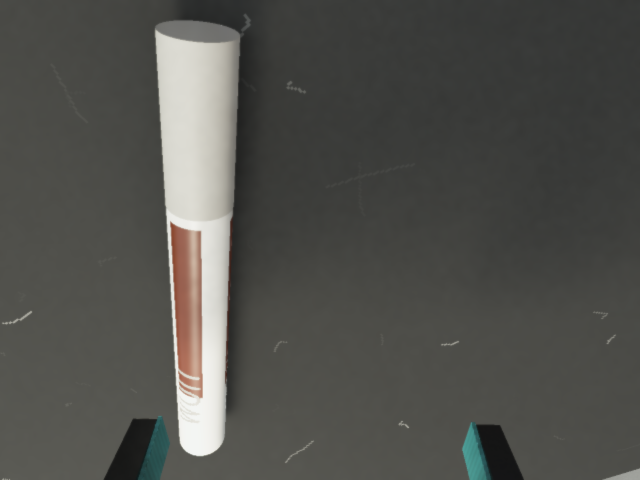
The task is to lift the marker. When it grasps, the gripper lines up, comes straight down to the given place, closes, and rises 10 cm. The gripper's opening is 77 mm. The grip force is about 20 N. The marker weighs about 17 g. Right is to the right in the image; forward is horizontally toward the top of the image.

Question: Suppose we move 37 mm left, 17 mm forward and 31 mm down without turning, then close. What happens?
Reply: It's held firmly, and lifts cleanly.

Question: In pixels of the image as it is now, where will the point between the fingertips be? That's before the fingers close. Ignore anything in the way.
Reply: [190, 299]

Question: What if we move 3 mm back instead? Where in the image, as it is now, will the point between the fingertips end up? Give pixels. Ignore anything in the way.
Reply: [316, 438]
